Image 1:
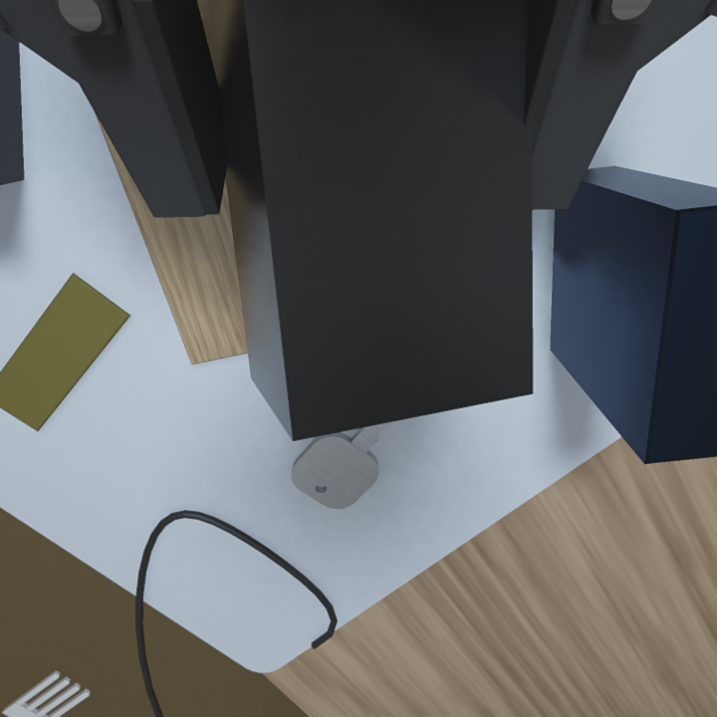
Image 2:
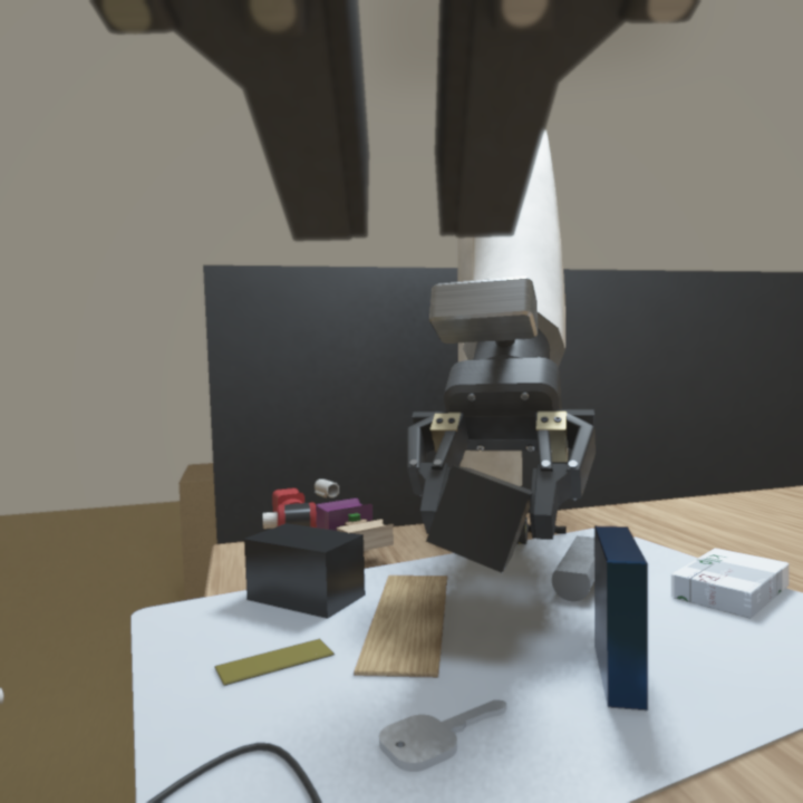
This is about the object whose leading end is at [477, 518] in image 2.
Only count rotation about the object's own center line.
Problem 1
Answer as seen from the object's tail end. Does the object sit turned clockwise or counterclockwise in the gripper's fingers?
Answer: Counterclockwise
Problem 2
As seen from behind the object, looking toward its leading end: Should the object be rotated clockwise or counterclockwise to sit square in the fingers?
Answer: Clockwise
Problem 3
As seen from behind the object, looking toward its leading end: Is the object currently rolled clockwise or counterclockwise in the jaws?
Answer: Counterclockwise
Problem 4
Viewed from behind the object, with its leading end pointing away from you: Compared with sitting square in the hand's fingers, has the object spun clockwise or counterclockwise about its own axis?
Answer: Counterclockwise
